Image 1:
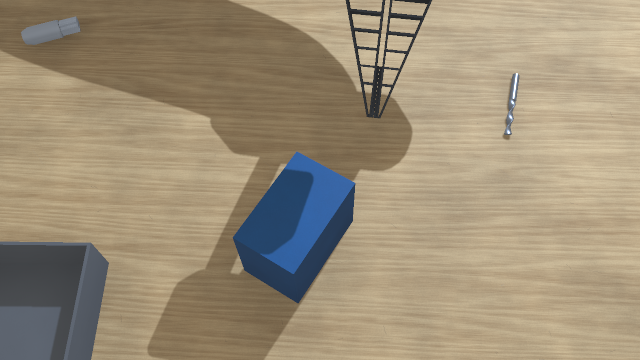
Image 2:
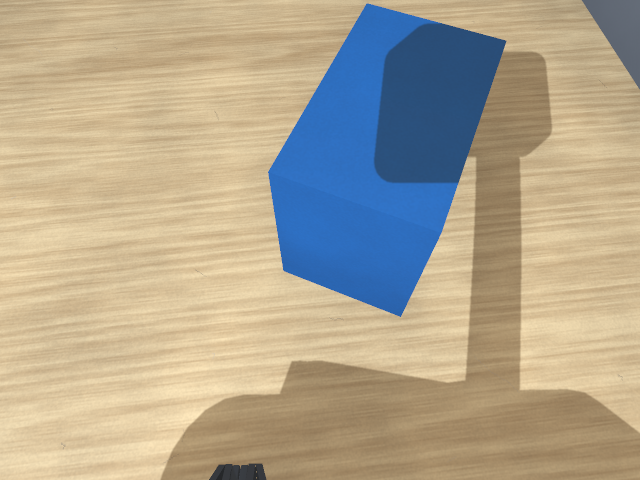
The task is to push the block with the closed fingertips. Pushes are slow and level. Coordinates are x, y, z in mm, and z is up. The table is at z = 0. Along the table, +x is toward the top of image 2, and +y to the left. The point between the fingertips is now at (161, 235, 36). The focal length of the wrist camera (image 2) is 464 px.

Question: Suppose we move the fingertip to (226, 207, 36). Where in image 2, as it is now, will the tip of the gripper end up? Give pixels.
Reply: (352, 231)

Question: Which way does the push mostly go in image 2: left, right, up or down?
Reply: up

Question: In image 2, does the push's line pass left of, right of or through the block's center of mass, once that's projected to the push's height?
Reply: Through it

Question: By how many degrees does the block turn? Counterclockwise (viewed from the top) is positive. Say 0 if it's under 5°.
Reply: 0

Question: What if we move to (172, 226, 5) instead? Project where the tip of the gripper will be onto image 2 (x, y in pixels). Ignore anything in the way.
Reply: (290, 438)

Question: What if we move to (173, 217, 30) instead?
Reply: (318, 424)
